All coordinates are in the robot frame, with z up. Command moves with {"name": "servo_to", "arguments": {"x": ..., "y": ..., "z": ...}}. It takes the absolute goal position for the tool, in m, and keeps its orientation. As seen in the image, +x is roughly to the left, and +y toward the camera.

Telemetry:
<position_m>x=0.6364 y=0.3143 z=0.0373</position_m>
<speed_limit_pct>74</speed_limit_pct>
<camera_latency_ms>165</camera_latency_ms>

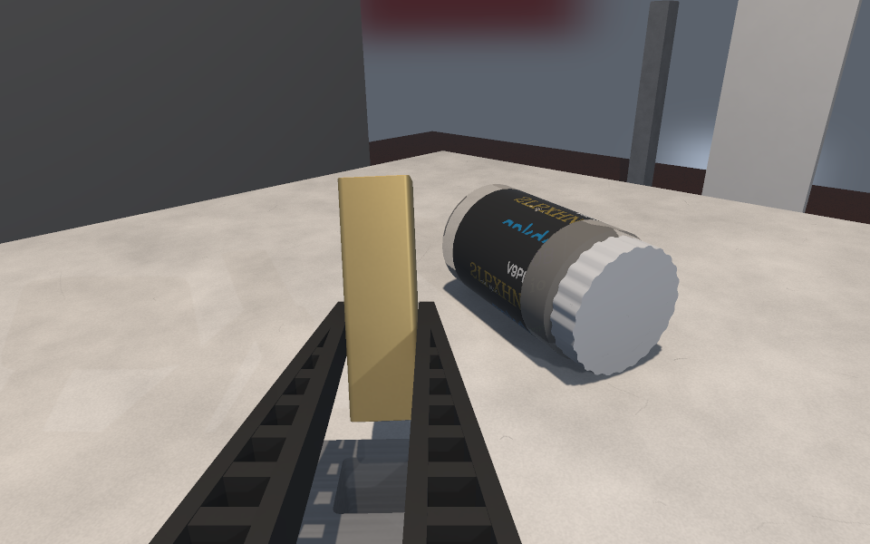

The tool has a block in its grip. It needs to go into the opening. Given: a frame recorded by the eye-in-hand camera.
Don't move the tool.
{"name": "servo_to", "arguments": {"x": 0.6364, "y": 0.3143, "z": 0.0373}}
